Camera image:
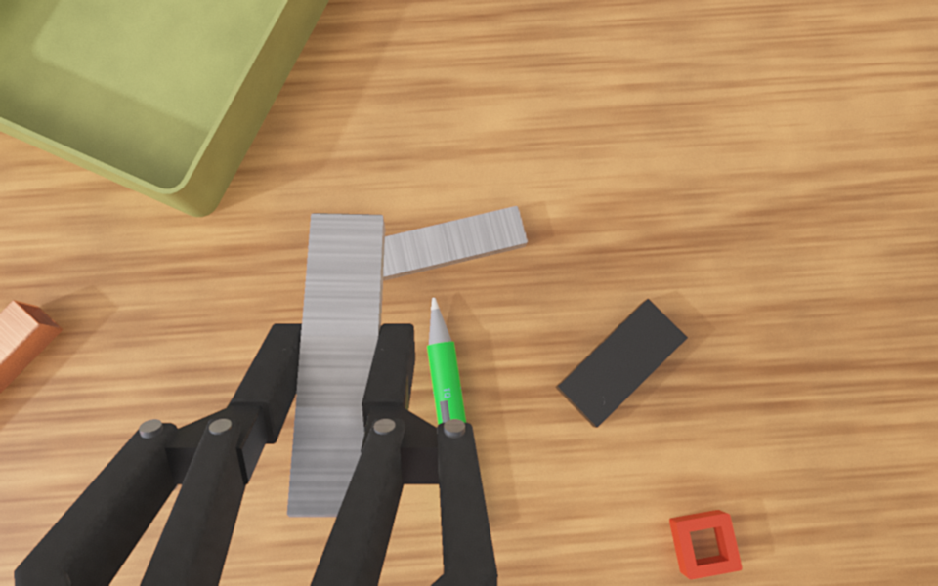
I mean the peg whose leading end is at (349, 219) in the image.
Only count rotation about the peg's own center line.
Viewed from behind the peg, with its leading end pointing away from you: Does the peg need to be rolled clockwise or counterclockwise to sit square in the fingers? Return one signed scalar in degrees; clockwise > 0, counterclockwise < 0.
-3.3
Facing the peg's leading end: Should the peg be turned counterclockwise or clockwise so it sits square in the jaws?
clockwise
